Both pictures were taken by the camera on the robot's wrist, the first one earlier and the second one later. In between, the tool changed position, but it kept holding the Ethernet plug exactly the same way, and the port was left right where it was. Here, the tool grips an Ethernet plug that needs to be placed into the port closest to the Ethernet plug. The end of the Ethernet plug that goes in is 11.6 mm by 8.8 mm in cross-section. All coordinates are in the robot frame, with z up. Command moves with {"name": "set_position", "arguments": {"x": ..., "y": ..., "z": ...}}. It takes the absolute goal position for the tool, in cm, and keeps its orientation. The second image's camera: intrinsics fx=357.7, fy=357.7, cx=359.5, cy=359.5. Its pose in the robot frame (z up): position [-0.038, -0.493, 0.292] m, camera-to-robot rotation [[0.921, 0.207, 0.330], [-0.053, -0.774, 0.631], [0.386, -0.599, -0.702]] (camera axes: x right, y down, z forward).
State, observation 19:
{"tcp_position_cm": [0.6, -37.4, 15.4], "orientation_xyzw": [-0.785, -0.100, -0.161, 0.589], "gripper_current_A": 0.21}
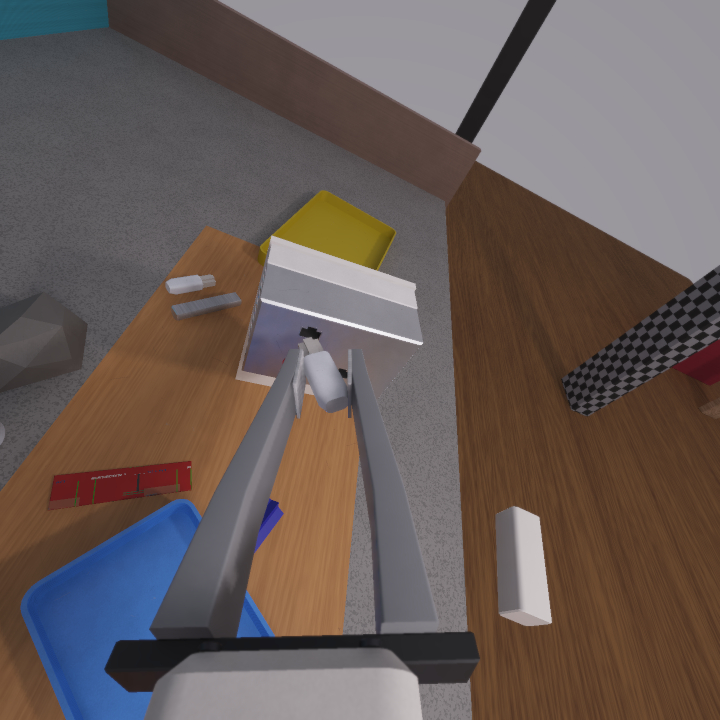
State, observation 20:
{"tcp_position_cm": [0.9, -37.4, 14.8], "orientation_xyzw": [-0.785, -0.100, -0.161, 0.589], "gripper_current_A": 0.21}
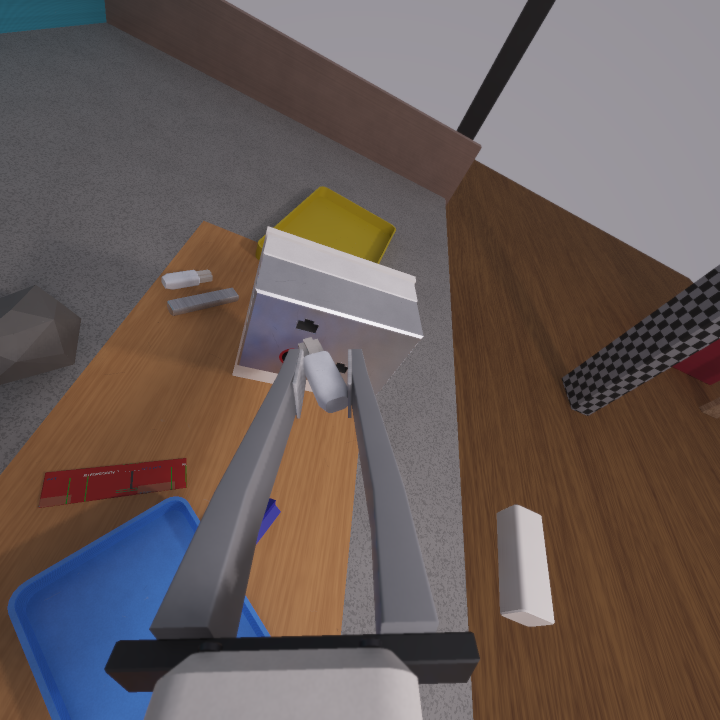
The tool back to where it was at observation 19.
{"name": "set_position", "arguments": {"x": 0.6, "y": -37.4, "z": 15.4}}
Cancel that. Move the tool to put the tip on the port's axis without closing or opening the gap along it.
{"name": "set_position", "arguments": {"x": 0.8, "y": -37.4, "z": 14.7}}
